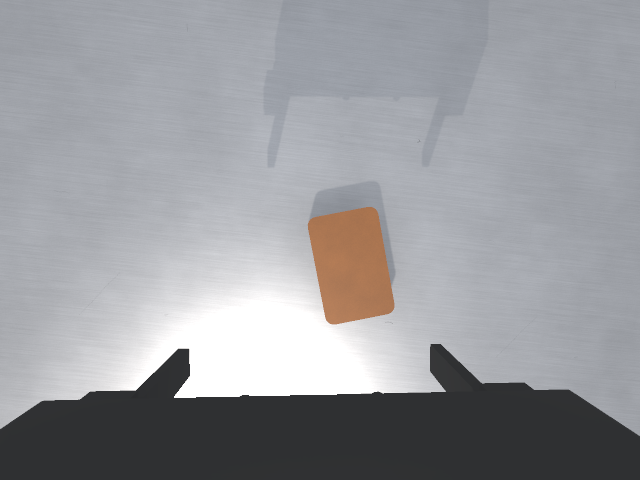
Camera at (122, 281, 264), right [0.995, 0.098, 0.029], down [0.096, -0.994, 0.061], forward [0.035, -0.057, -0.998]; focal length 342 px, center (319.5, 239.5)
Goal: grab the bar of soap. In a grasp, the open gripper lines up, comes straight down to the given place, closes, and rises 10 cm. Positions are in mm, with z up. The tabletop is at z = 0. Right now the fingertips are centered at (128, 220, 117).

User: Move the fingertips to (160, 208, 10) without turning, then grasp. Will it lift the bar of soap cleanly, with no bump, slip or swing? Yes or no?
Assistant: No

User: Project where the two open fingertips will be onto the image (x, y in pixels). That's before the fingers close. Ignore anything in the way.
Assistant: (281, 320) and (419, 318)

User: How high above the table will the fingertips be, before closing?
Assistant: 10 mm

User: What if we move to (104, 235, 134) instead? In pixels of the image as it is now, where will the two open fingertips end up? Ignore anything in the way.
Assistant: (114, 335) and (388, 330)

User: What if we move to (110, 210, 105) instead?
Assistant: (159, 369) and (381, 365)
